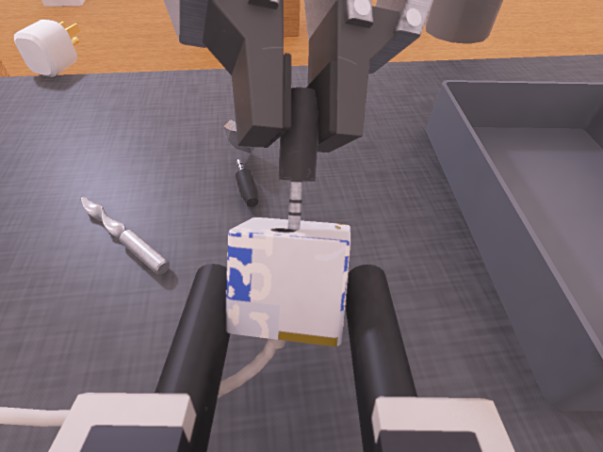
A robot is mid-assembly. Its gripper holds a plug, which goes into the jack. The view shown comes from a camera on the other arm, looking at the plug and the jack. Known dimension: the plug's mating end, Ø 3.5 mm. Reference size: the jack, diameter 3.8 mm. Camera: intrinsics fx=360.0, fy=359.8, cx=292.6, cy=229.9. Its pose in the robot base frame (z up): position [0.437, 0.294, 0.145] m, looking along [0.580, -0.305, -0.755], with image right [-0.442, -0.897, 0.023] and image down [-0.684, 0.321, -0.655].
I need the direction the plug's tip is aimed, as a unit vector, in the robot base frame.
[-0.54, 0.31, -0.78]
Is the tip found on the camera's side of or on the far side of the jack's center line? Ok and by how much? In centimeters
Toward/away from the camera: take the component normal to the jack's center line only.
0.09 cm to the far side
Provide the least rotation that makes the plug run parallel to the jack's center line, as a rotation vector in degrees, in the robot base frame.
[0, 0, 0]
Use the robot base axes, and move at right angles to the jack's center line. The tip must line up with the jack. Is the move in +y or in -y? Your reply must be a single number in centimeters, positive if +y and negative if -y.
0.30
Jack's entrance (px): [283, 230]
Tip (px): [293, 229]
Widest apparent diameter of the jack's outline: 14 px
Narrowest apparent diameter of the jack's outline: 2 px
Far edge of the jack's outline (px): [283, 229]
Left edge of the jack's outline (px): [276, 230]
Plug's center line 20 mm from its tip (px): [298, 157]
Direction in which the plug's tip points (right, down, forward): [-0.06, 0.98, 0.18]
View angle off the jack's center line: 80°
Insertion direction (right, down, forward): [-0.06, 0.98, 0.18]
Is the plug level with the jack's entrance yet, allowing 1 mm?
Yes
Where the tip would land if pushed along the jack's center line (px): [293, 230]
